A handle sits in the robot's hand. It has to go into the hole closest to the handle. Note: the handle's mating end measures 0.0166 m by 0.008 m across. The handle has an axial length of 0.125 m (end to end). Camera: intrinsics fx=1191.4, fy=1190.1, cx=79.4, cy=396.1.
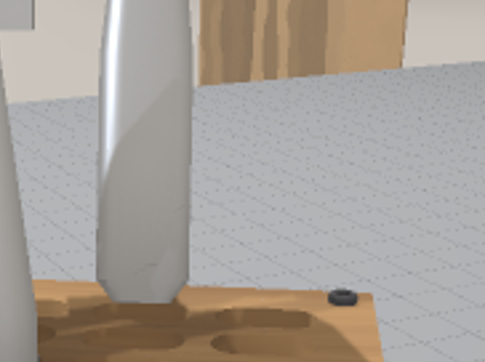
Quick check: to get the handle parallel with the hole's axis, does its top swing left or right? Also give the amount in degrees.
Left, 0.7°
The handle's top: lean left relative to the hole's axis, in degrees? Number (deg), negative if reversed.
-0.7
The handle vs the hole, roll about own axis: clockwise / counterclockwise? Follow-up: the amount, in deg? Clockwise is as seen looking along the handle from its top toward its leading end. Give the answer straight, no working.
Counterclockwise, 12.4°
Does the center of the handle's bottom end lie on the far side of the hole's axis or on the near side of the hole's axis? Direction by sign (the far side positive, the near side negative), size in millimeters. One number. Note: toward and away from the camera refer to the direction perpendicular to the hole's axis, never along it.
2
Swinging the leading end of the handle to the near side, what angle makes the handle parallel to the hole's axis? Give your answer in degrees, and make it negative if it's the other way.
-20.7
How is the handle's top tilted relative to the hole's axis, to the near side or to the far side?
Far side
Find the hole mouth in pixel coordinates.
(141, 312)
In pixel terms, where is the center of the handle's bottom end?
(141, 302)
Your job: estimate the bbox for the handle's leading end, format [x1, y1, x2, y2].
[113, 302, 169, 303]
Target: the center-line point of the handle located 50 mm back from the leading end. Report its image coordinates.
(147, 17)
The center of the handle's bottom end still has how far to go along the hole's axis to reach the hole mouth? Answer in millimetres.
1 mm
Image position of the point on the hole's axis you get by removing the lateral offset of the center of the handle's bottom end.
(141, 306)
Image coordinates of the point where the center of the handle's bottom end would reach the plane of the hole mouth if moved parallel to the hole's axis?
(141, 308)
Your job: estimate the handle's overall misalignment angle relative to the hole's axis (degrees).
20.7°
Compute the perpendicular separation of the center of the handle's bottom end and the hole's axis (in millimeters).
2 mm
